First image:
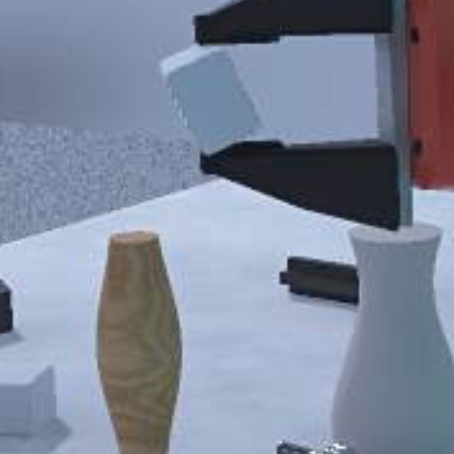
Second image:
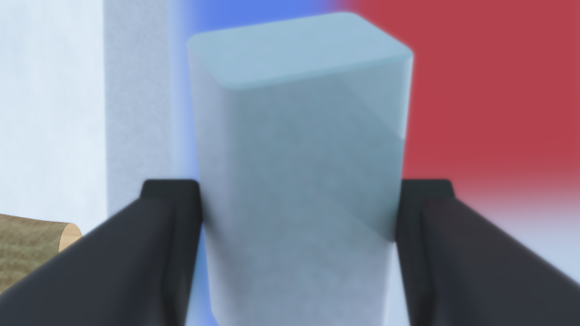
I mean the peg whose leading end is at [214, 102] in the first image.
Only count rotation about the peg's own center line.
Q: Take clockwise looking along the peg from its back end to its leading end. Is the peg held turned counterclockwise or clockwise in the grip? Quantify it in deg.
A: clockwise, 24°
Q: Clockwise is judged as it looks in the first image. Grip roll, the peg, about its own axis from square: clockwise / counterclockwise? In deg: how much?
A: counterclockwise, 24°
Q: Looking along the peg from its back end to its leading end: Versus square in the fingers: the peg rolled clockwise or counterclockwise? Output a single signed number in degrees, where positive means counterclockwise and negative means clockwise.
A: -24
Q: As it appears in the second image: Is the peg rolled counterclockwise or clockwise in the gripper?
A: counterclockwise
